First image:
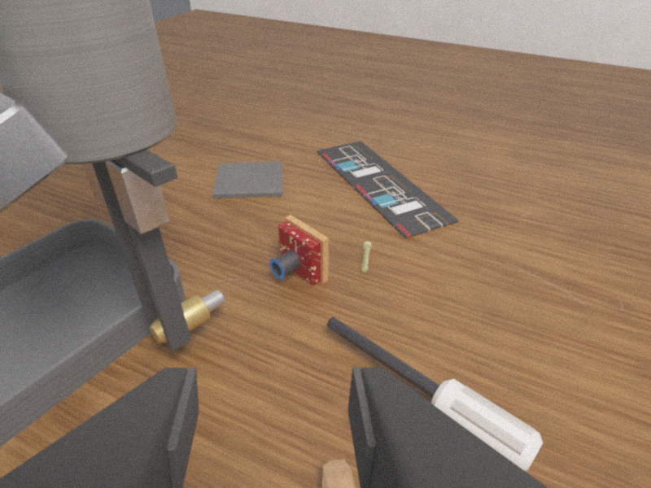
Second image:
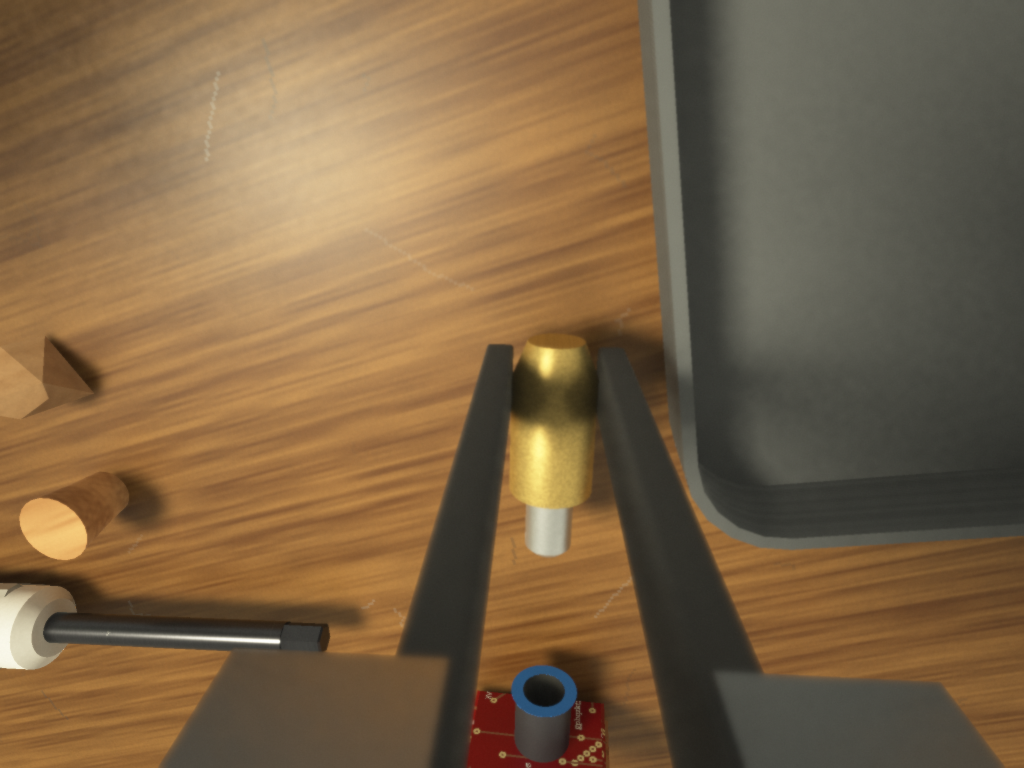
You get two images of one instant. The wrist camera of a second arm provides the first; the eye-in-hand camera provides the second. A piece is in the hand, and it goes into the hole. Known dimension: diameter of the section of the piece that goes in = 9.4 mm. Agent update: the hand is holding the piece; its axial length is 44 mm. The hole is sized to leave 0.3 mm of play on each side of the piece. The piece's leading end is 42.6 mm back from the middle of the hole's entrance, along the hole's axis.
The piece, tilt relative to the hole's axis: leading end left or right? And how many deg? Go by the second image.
0.0°
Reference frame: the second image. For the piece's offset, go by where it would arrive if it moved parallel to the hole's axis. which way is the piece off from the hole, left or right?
left
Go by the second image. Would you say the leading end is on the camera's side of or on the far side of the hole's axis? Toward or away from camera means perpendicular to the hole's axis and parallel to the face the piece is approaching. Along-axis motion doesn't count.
camera's side
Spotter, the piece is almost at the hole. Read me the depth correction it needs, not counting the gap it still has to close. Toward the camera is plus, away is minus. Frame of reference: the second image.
-5 mm
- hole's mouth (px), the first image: [276, 269]
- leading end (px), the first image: [221, 295]
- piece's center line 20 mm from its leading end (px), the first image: [193, 312]
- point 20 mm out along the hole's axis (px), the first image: [252, 283]
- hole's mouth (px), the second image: [544, 690]
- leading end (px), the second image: [547, 548]
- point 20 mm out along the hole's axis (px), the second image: [547, 620]
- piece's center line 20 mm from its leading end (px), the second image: [551, 460]
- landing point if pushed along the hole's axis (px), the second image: [540, 707]
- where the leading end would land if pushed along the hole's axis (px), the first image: [276, 263]
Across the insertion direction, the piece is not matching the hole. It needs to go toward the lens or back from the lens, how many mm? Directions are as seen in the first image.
Back from the lens, 4 mm.
